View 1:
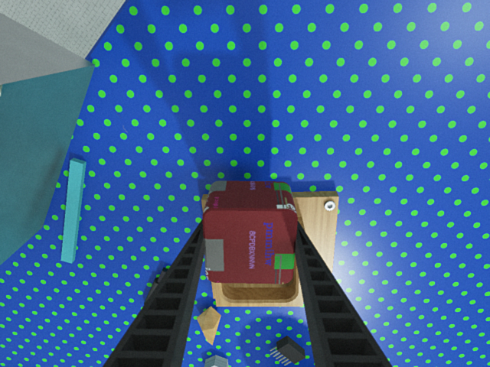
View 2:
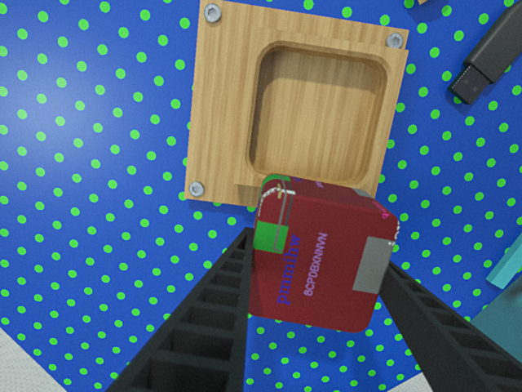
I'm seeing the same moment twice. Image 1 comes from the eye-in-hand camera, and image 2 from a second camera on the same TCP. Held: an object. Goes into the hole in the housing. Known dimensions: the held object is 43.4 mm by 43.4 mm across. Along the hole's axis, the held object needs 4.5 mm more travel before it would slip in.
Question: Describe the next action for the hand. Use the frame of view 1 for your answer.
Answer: Turn the object 3 deg anticlockwise, as seen from its tail end. Shift the object 5.9 mm to the right and 43.9 mm further from the camera. Then slide it straight in.
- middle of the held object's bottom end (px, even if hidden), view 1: (249, 215)
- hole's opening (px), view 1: (257, 272)
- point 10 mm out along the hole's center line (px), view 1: (257, 283)
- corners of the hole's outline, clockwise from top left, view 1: (216, 241), (297, 239), (295, 301), (222, 301)
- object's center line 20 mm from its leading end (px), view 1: (249, 235)
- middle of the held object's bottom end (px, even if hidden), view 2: (306, 232)
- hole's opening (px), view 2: (317, 119)
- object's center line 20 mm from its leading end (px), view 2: (313, 252)
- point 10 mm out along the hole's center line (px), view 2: (321, 120)
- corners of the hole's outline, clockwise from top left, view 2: (263, 41), (393, 61), (365, 189), (246, 173)
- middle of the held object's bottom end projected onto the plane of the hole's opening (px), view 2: (305, 229)
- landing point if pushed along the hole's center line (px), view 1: (250, 211)
